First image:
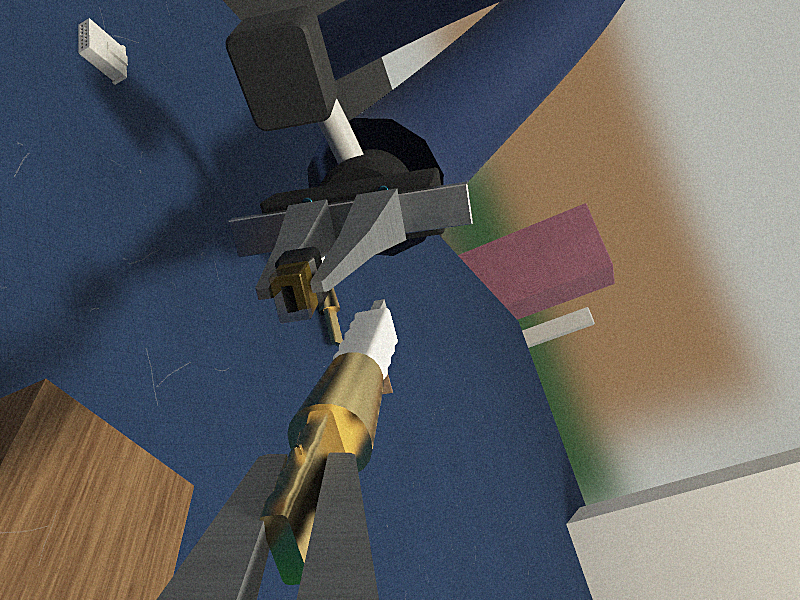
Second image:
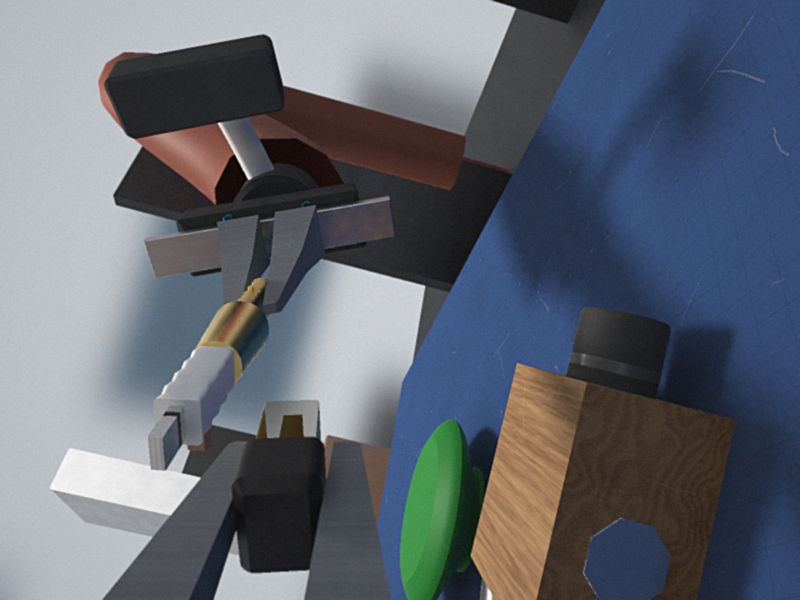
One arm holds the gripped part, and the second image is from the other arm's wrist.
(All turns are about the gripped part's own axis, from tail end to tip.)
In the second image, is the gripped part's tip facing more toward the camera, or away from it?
Toward
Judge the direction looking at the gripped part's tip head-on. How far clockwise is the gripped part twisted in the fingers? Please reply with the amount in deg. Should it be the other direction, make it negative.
12
